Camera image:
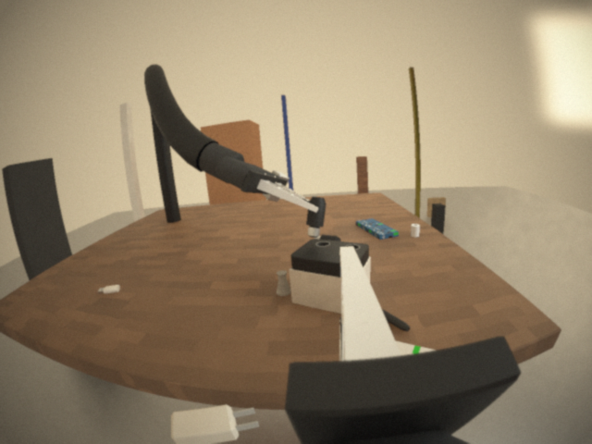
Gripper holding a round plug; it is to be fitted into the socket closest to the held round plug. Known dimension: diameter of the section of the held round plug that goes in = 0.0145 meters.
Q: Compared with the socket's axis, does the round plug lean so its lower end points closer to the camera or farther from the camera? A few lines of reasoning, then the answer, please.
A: If it were straight, the round plug would be seen about 71° from end-on
It's seen about 81° from end-on
Its upper end leans 81 - 71 = 10° farther from the camera, so its lower end points closer to the camera
Answer: Closer

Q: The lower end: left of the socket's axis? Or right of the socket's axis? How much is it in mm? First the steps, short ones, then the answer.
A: Lower end at (313, 236), socket at (323, 243)
Gap along the axis ≈ 9.2 mm
Pushed straight in, it lands at (313, 243)
Its miss has a component of 9.4 px left
Scale that way ≈ 0.82 px/mm
Offset = 9.4 / 0.82 = 11.5 mm
Answer: 11.5 mm left

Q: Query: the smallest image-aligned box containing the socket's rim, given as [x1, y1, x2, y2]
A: [316, 241, 329, 246]

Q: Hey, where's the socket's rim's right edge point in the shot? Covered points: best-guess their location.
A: (329, 243)

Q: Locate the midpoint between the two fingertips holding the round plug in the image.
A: (319, 209)

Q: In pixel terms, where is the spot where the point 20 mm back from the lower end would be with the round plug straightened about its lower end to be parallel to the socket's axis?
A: (312, 221)
